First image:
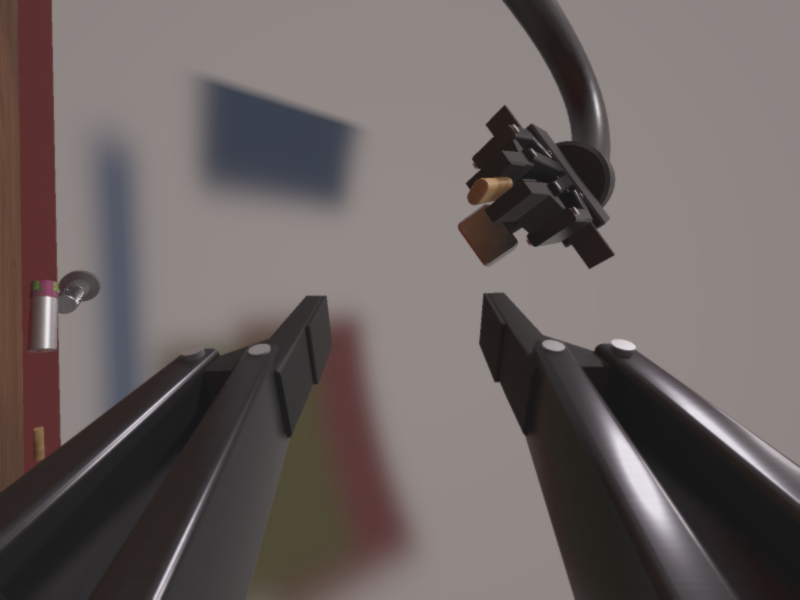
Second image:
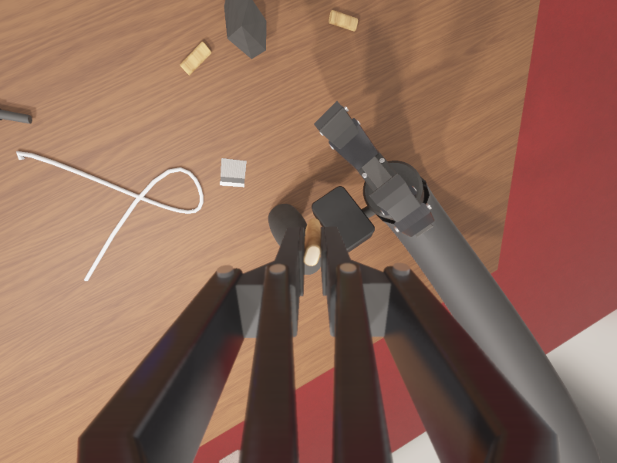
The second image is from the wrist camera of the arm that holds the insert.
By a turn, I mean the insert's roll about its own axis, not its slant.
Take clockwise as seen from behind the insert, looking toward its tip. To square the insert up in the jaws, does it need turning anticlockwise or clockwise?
anticlockwise
